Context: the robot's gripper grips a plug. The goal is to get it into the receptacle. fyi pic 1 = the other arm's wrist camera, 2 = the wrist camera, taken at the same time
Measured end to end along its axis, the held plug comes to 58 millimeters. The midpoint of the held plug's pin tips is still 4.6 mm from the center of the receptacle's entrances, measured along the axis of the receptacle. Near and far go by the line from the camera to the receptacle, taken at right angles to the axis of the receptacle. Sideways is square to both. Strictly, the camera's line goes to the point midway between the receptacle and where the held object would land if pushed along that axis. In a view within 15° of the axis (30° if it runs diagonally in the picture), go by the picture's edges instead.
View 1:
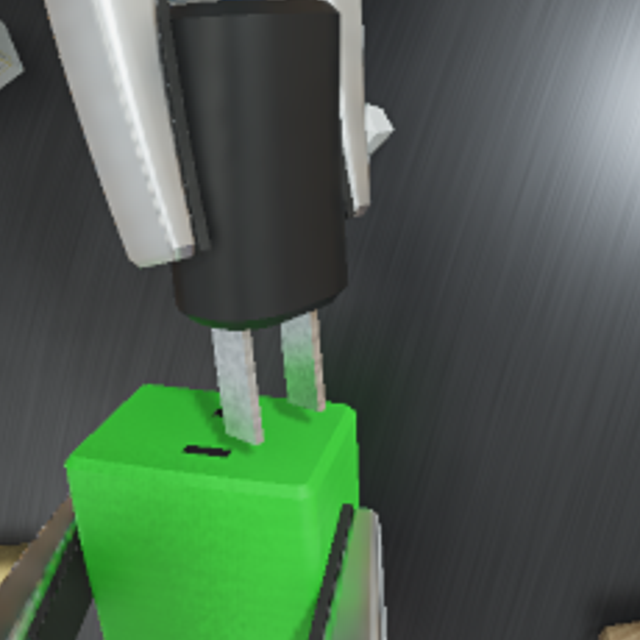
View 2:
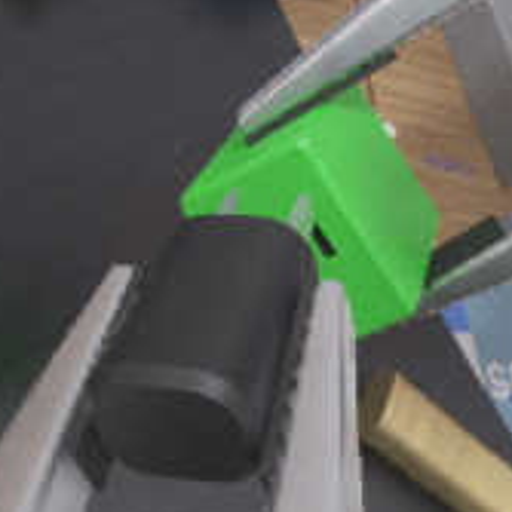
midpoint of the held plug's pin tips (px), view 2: (272, 207)
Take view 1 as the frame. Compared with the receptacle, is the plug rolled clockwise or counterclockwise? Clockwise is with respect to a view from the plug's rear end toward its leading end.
clockwise
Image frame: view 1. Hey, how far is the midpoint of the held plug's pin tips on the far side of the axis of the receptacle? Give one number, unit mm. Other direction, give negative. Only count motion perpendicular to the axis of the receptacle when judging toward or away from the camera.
-7.8
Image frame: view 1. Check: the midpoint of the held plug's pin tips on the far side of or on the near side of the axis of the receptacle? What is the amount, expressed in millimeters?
near side, 7.8 mm
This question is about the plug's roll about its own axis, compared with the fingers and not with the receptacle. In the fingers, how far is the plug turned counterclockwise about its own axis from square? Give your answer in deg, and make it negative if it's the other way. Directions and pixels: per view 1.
0
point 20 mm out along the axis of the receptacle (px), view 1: (212, 304)
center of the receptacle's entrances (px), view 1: (221, 432)
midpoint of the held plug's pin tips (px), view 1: (277, 423)
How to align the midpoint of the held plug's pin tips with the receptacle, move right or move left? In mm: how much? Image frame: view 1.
left, 8.4 mm
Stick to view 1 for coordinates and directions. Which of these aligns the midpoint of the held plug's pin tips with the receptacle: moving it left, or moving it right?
left
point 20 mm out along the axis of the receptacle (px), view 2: (262, 312)
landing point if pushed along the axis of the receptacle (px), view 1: (279, 452)
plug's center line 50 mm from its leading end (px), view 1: (250, 60)
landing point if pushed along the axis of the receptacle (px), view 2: (279, 195)
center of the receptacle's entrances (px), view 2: (292, 253)
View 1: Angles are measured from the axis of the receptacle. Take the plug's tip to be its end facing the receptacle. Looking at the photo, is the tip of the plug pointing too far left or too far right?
It's pointing too far right.
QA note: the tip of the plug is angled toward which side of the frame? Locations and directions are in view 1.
Right
